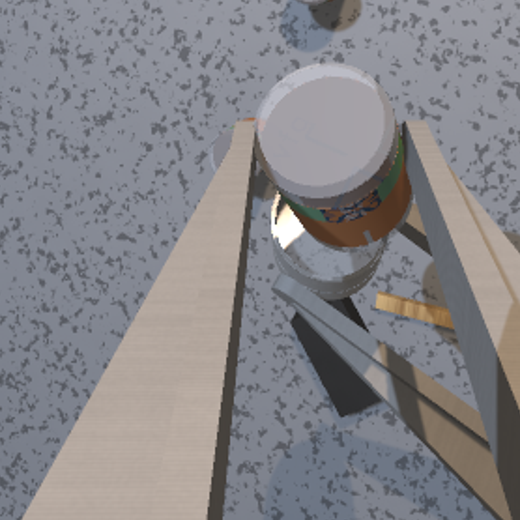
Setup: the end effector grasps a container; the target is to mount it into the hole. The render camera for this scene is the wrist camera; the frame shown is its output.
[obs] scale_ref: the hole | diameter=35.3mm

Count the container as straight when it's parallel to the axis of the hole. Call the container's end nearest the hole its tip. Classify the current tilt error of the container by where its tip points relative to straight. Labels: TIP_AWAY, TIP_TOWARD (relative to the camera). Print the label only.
TIP_AWAY
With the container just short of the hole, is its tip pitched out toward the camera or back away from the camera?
Back away from the camera
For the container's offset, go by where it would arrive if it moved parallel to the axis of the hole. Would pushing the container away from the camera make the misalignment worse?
No
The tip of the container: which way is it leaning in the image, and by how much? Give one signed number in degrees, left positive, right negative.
-13°
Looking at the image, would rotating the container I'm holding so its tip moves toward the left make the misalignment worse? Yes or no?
No
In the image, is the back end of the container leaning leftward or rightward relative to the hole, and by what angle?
Leftward, 13°
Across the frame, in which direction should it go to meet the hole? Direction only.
left
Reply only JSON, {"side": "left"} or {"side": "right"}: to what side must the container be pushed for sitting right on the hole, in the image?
{"side": "left"}
